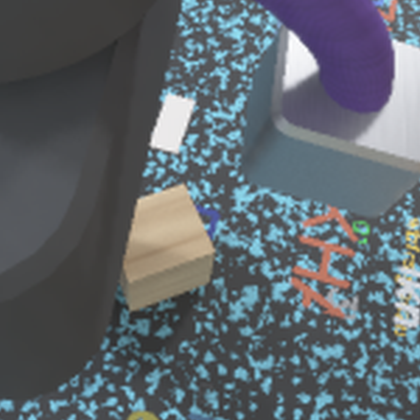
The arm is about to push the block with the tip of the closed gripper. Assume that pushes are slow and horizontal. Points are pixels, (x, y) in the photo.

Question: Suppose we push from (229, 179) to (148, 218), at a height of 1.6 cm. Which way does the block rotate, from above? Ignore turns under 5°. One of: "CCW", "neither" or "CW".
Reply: CCW
